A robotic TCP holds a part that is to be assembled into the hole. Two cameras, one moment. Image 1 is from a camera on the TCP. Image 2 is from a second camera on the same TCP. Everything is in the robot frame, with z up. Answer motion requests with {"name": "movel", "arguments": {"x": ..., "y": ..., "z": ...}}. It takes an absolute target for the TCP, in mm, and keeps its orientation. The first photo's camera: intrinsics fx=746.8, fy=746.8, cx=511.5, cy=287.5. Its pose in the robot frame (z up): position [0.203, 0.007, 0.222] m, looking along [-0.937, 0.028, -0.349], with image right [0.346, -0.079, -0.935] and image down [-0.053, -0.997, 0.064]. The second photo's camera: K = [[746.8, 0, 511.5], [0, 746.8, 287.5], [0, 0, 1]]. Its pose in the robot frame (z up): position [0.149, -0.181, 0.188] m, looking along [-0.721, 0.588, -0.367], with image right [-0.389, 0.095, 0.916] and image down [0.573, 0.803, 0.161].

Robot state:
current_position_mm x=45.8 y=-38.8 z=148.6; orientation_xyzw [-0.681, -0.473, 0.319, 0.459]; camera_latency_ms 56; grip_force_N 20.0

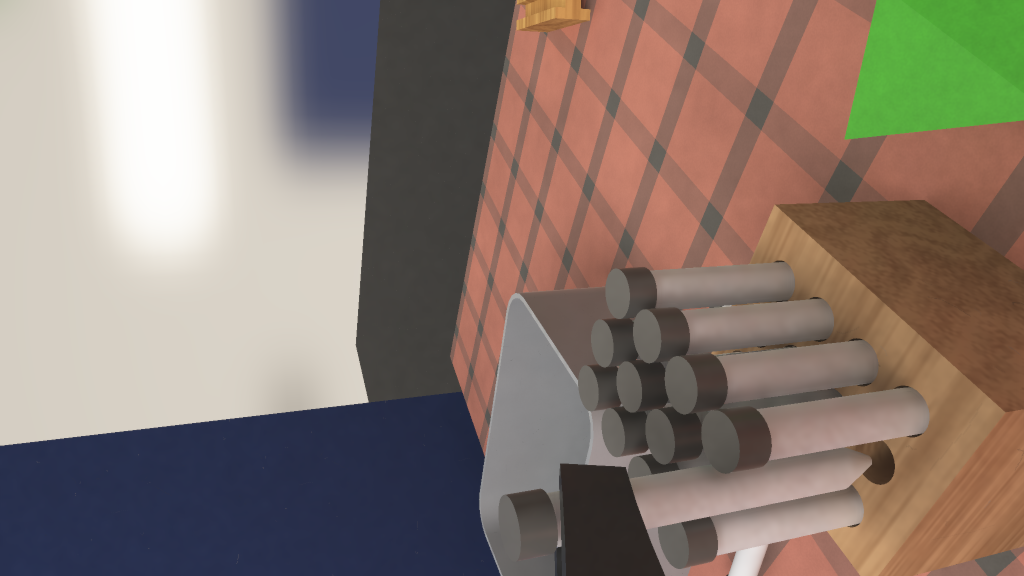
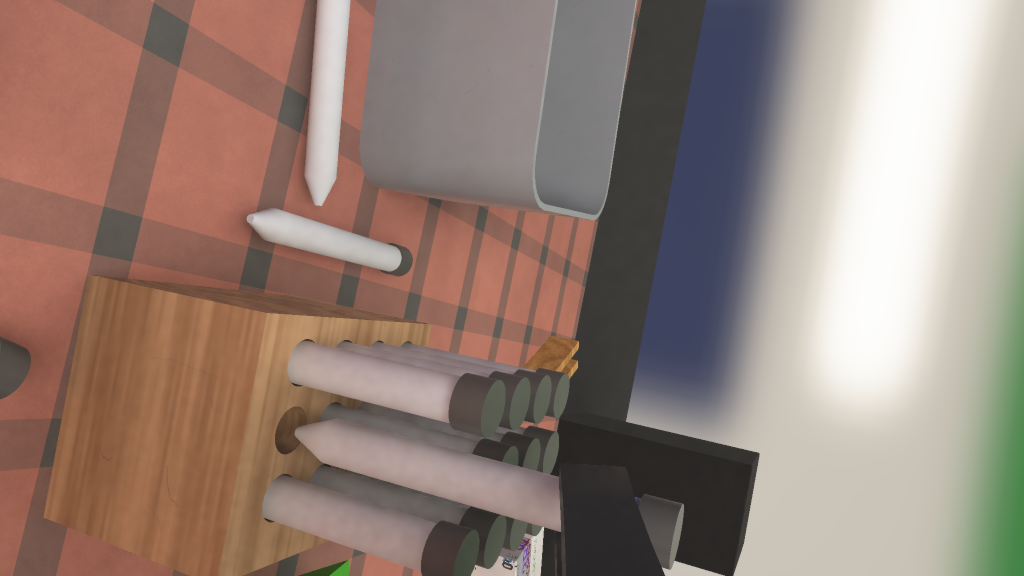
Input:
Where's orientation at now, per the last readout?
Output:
[-0.681, -0.473, 0.319, 0.459]
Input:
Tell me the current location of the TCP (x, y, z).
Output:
x=45.8 y=-38.8 z=148.6
